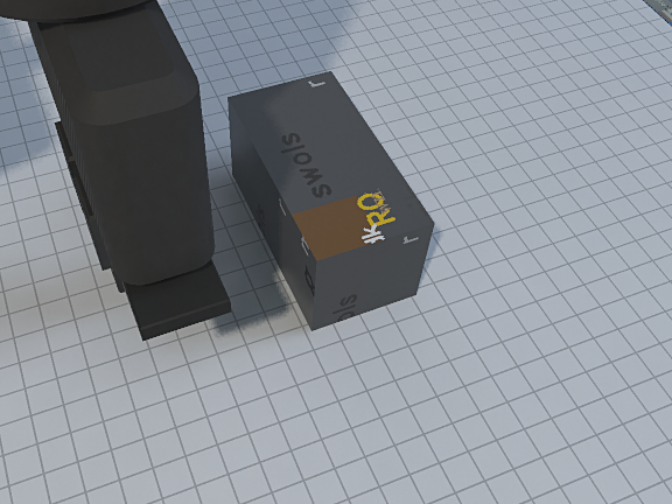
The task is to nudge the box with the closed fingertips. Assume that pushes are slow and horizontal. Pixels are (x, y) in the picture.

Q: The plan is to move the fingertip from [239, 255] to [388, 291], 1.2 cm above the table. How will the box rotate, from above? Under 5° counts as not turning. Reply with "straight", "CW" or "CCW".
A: CCW
